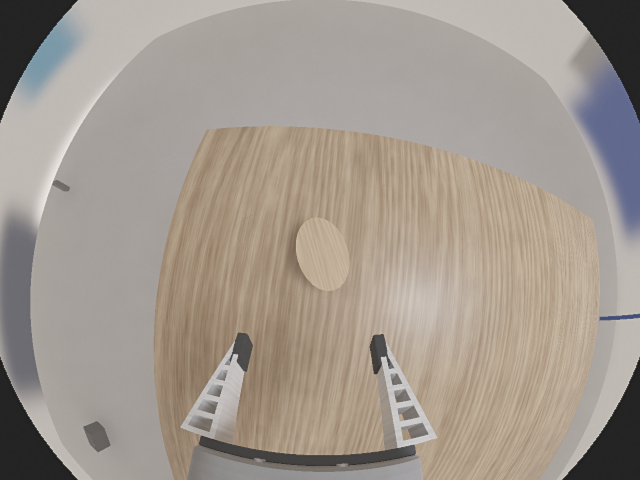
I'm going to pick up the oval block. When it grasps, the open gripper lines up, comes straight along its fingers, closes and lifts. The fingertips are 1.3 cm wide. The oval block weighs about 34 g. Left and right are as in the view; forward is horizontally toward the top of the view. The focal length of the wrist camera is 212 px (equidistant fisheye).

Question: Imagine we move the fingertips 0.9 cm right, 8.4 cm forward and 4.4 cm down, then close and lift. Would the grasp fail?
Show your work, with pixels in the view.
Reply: Open fingertips: [279, 235] and [368, 234]
Their height above the table: 4.1 cm
Way in: clear.
Between the pads: nothing. They close 2.3 cm to the side of it.
Answer: Yes.
